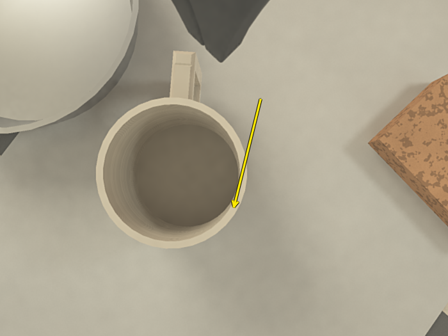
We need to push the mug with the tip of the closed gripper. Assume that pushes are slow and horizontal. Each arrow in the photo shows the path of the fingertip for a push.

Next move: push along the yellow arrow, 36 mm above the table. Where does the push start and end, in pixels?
From (260, 99) to (234, 206)

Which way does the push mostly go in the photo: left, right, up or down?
down

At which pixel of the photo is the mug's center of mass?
(182, 163)

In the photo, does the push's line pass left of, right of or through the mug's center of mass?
Right of it

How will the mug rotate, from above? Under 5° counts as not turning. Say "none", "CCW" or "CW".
CW
